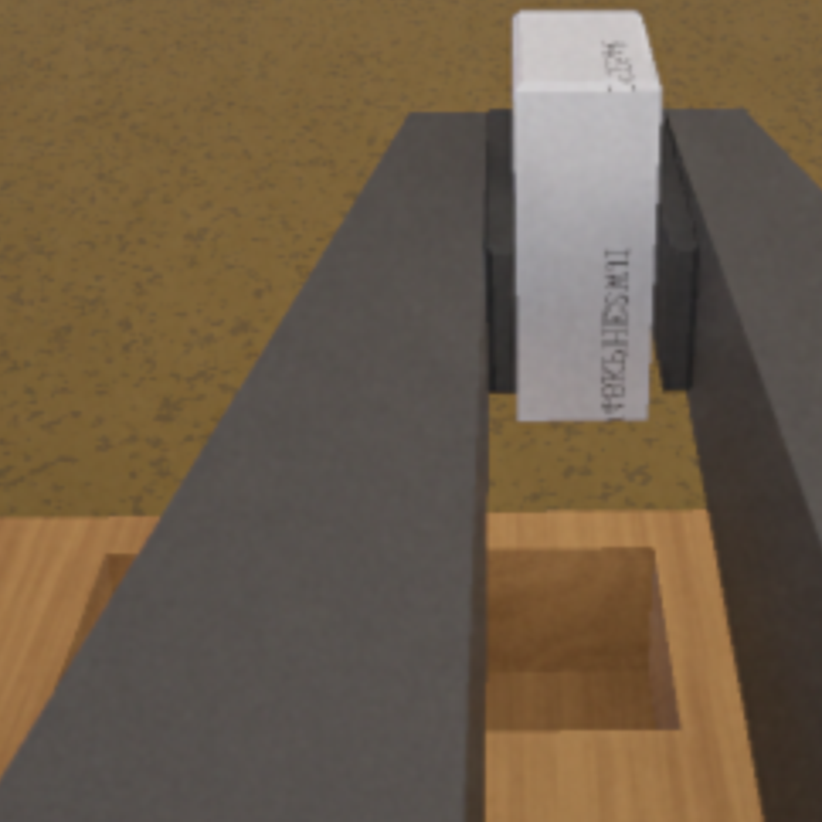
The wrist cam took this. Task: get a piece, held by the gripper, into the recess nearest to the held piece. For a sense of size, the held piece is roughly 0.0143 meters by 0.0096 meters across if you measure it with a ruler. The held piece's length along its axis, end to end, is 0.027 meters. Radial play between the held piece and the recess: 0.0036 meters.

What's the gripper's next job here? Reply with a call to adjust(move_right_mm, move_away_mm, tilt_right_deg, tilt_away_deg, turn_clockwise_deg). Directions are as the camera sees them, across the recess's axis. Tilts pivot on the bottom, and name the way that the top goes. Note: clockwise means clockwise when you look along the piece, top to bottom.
adjust(-0.1, 1.3, 0, 0, 0)

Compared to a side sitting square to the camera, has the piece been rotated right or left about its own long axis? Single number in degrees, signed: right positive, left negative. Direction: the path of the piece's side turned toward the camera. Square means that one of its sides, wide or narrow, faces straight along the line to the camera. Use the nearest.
+3
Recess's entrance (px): (573, 632)
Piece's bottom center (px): (577, 369)
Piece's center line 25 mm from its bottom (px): (581, 76)
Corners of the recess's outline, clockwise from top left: (481, 549), (654, 547), (681, 729), (477, 731)
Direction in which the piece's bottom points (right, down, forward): [0.01, 0.90, 0.44]

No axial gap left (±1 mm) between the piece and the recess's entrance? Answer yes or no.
No
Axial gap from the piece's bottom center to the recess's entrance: 29 mm
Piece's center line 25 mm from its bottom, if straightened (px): (581, 76)
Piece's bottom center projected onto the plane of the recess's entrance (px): (574, 642)
